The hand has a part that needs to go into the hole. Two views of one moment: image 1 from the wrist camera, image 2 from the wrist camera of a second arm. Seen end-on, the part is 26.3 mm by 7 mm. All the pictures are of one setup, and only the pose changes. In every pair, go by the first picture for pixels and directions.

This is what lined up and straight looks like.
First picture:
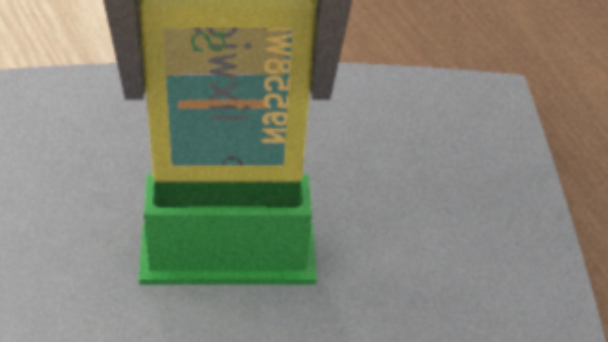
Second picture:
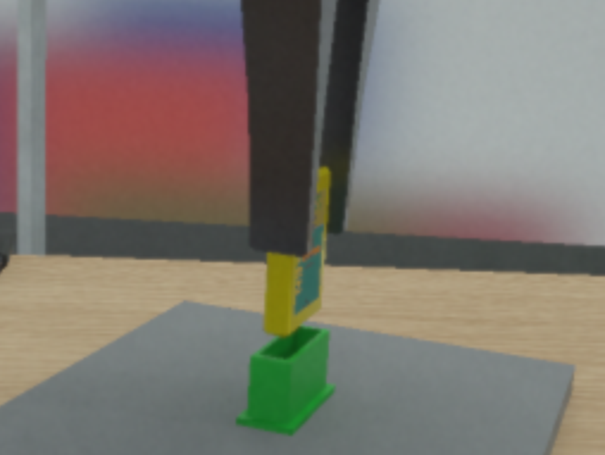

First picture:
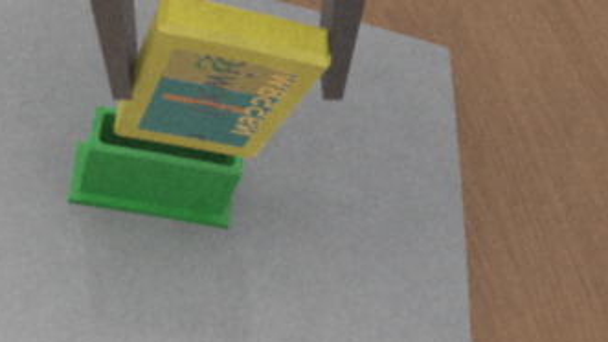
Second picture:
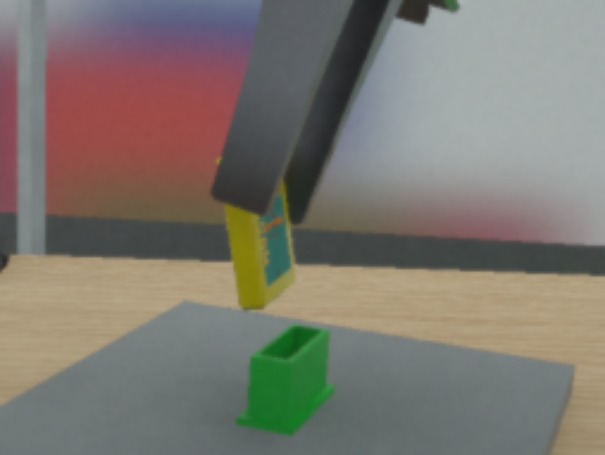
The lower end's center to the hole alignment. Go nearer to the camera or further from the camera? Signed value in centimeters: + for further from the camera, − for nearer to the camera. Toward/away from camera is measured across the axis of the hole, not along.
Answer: 0.59
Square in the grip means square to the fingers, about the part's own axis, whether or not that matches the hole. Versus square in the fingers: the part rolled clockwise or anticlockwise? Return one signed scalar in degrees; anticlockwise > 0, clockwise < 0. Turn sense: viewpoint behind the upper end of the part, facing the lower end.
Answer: -4.7
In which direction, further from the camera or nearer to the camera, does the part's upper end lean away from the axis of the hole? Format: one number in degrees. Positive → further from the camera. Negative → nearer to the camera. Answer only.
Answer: -10.1
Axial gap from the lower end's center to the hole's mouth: 1.14 cm
